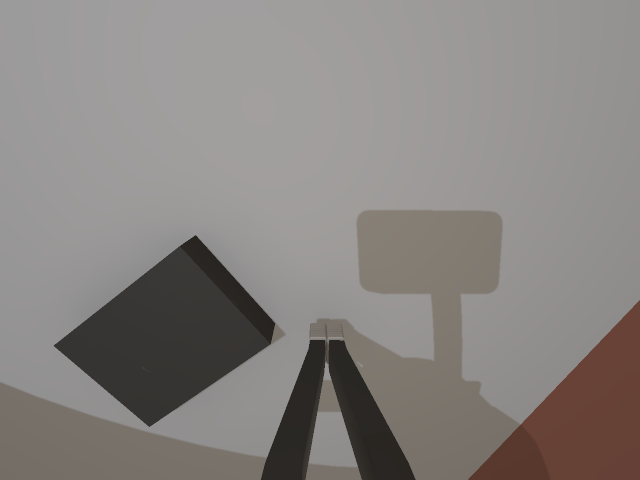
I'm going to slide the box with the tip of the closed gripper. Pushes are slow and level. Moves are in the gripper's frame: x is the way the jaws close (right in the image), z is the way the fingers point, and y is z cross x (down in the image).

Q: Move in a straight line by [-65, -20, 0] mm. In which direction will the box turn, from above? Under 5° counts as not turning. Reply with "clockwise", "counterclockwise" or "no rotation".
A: counterclockwise

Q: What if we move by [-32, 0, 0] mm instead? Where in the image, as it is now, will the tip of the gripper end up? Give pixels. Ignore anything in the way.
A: [270, 334]

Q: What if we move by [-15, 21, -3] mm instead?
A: [299, 369]
